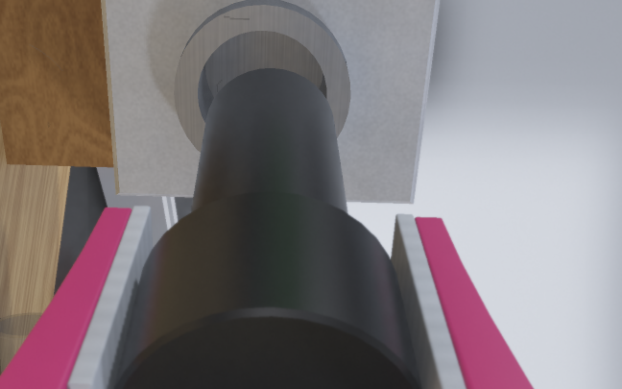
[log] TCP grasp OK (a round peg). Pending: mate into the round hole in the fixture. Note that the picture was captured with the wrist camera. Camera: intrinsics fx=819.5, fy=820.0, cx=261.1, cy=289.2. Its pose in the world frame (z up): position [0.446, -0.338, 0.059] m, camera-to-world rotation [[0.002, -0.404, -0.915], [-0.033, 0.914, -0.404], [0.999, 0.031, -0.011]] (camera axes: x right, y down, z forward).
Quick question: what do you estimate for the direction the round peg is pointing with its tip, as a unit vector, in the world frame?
[-0.52, -0.85, -0.02]
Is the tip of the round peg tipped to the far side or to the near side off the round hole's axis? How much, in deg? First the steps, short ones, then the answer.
If it were straight, the round peg would be seen about 20° from end-on
It's seen about 24° from end-on
Its tail end leans 24 - 20 = 4° to the far side, so its tip points to the near side
Answer: Near side, 4 deg
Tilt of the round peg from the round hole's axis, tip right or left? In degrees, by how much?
Left, 1 deg
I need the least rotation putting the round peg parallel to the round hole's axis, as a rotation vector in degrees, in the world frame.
[-1, 0, -4]
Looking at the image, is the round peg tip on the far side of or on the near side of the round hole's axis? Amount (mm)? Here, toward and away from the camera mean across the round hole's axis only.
Near side, 2.0 mm
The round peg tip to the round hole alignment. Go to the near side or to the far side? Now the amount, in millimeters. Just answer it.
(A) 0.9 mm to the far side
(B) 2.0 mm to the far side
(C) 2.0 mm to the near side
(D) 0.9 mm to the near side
B
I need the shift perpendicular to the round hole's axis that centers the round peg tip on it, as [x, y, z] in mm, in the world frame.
[-1.6, 1.1, -1.7]
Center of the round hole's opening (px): [262, 96]
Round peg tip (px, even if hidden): [270, 127]
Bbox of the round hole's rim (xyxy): [198, 31, 326, 156]
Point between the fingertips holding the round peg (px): [271, 263]
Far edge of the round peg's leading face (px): [266, 175]
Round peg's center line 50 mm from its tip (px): [268, 320]
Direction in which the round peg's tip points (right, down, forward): [0.01, -0.57, 0.82]
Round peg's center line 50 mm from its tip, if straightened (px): [262, 293]
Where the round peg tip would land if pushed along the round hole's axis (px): [272, 86]
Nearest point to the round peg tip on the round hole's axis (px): [258, 138]
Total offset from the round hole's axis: 2.6 mm
